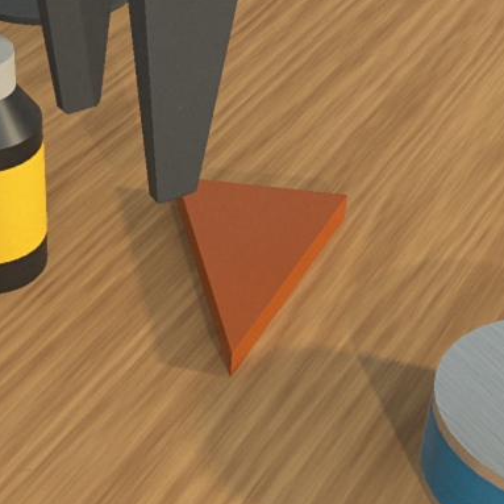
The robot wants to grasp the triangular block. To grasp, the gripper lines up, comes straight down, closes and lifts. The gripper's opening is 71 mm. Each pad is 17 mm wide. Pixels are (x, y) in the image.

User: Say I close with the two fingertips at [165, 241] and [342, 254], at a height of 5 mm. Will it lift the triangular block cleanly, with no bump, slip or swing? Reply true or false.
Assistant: true
